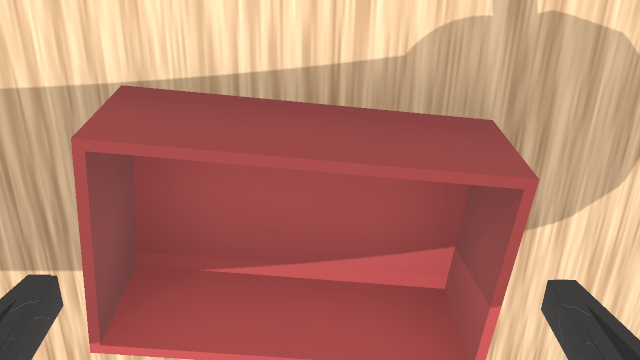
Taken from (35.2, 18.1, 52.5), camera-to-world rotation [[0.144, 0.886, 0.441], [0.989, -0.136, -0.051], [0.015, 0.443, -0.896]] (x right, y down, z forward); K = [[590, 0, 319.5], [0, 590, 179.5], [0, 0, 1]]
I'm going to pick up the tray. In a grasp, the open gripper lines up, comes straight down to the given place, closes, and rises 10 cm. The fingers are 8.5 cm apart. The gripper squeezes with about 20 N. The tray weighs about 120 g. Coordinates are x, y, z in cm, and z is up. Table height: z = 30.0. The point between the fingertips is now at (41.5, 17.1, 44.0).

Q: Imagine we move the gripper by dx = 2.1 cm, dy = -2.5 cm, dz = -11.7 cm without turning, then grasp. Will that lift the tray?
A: No
